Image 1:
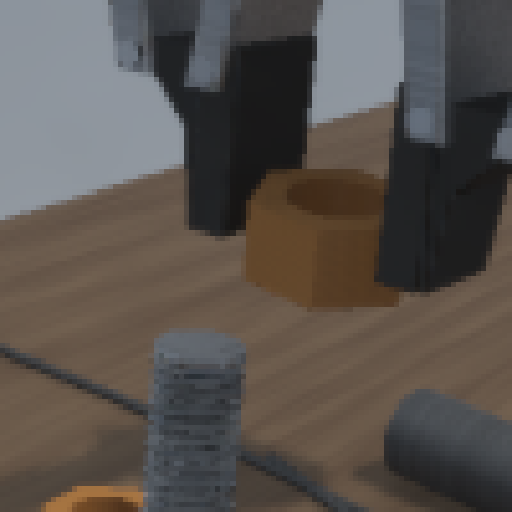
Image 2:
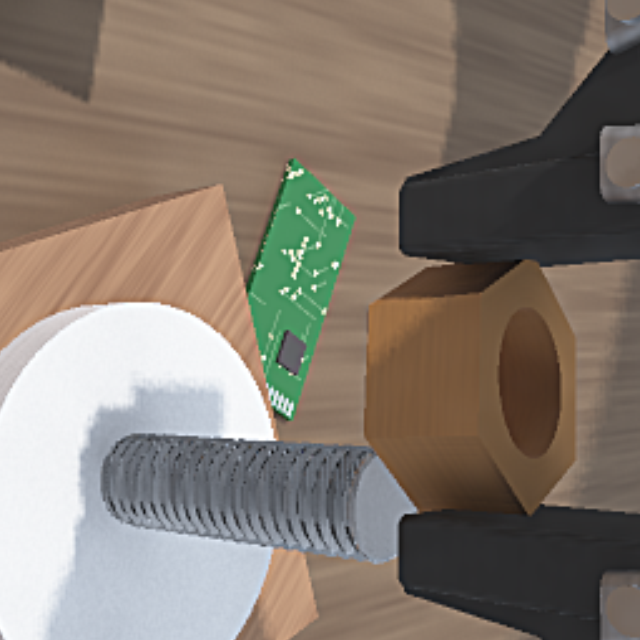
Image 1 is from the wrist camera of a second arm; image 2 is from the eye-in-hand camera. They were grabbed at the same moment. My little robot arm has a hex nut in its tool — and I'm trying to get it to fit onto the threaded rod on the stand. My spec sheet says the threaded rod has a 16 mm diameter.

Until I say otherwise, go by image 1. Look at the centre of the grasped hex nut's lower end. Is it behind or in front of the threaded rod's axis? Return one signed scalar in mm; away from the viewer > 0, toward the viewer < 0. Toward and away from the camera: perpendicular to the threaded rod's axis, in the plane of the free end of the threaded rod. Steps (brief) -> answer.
Image 1: leading end at [329, 275], threaded rod at [200, 344]
Image 2: leading end at [421, 387], threaded rod at [387, 505]
Let g be the gap along the axis, d the offset away from image 1's camera, and s the offset to the right in image 1
s ≈ 20.1 mm
In image 1 it looks 12.8 mm out along the axis: 0.94 g + 0.35 d - 0.01 s = 12.8
In image 2 it looks 2.8 mm out along the axis: 0.82 g - 0.44 d - 0.37 s = 2.8
Solving: g = 13.3 mm, d = 1.5 mm
Answer: +1.5

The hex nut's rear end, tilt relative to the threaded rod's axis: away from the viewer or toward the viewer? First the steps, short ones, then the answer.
If it were straight, the hex nut would be seen about 72° from end-on
It's seen about 66° from end-on
Its rear end leans 72 - 66 = 6° toward the viewer, so its leading end points away from the viewer
Answer: toward

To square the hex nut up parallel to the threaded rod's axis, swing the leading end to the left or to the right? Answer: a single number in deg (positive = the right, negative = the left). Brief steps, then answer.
Leading end at [329, 275]
10 mm back along its center line: [335, 219]
If it were straight, that would be at [335, 217]
The difference has a component of 0.3 px to the left
At about 6.2 px/mm, that's 0.3 / 6.2 = 0.0 mm
Its rear end leans asin(0.0 / 10) = 0° that way
Answer: 0

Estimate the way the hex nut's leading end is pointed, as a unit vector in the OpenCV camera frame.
[-0.08, 0.91, 0.41]

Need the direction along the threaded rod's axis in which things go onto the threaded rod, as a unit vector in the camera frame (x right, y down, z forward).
[-0.09, 0.95, 0.31]

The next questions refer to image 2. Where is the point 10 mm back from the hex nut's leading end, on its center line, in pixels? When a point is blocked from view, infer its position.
[500, 384]

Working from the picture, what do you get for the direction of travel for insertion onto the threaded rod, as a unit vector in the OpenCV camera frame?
[-0.68, 0.01, 0.73]

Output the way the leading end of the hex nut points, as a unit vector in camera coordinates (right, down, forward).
[-0.75, 0.06, 0.66]

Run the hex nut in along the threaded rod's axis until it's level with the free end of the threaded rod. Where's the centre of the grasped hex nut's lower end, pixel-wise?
[331, 387]

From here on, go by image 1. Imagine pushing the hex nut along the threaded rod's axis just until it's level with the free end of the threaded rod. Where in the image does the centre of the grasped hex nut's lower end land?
[321, 352]
